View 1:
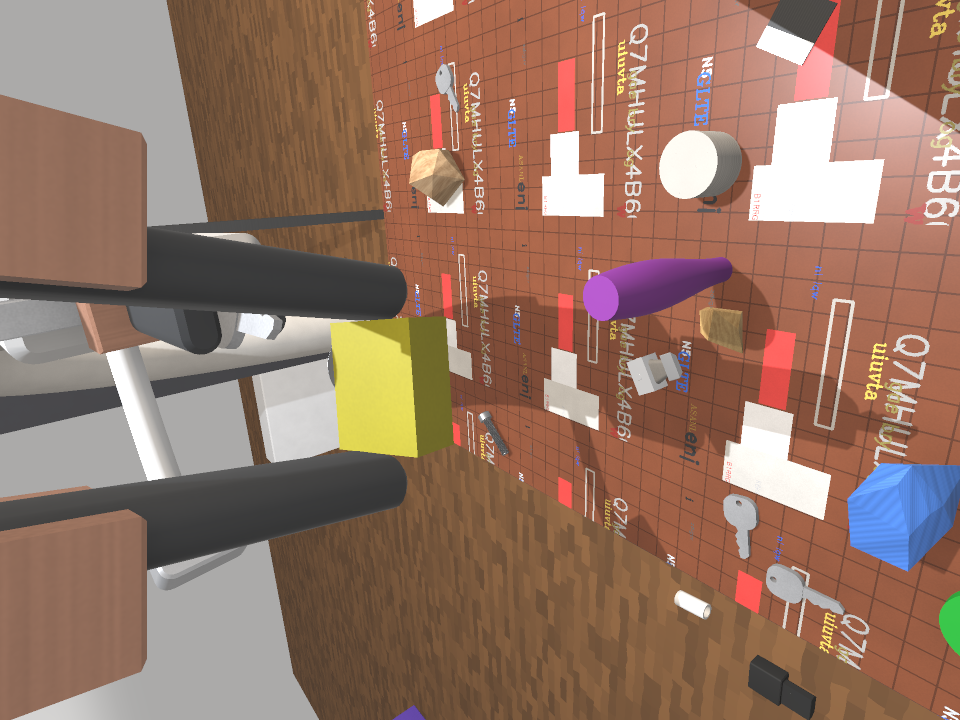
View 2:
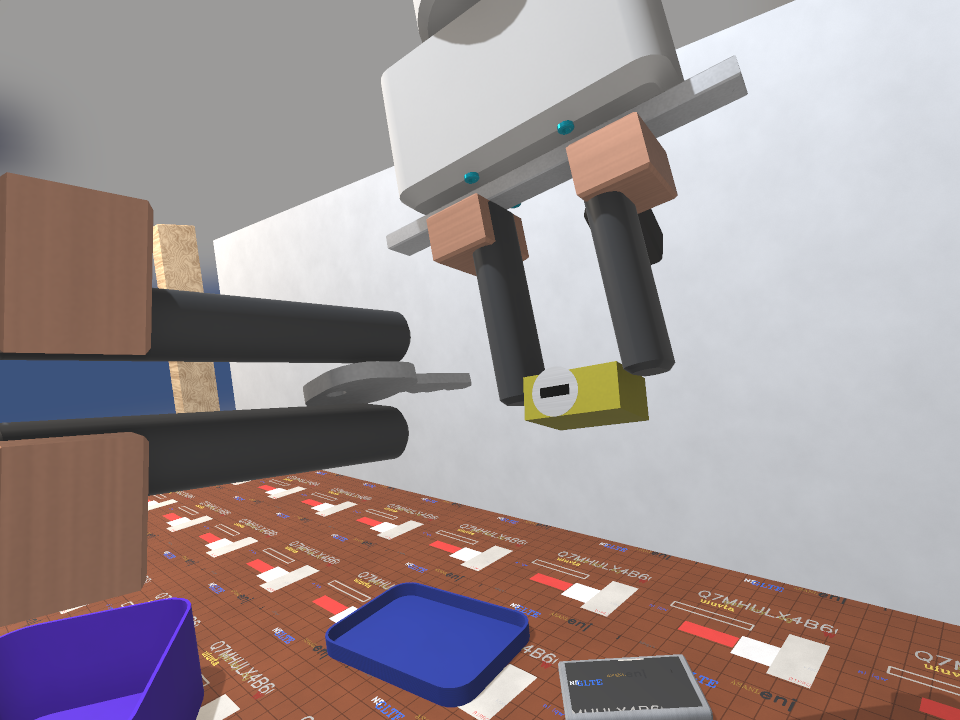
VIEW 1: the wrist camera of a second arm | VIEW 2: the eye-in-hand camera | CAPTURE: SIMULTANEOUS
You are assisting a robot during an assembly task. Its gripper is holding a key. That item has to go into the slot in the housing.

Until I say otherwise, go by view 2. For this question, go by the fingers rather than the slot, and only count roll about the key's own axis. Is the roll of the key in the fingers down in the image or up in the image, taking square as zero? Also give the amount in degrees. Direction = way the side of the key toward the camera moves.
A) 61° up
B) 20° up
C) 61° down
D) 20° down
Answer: B
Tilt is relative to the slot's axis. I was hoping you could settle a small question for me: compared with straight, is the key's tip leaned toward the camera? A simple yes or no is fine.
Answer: Yes
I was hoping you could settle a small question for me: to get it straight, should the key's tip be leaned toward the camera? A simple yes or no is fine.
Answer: No
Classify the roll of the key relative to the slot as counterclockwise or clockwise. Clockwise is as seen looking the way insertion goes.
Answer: Counterclockwise
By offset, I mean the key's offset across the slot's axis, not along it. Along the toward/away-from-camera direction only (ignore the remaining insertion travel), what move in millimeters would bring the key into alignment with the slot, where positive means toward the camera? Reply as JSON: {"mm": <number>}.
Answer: {"mm": 9.3}
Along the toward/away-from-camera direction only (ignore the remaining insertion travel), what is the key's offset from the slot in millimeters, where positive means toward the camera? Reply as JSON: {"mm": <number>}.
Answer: {"mm": -9.3}
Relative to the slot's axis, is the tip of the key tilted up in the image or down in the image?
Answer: Up
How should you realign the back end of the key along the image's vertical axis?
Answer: Tilt it up
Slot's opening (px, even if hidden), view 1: x=351, y=365
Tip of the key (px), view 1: x=277, y=324
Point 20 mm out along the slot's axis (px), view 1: x=296, y=365
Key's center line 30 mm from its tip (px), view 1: x=230, y=313
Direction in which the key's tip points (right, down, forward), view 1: [0.72, 0.16, -0.68]
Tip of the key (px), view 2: x=466, y=382
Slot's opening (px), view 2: x=554, y=391
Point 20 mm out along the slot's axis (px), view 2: x=518, y=377
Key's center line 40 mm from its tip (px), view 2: x=331, y=386
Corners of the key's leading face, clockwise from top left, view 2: x=462, y=379, x=469, y=376, x=471, y=385, x=464, y=388
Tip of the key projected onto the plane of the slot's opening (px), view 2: x=521, y=400
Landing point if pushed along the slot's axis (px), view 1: x=352, y=319
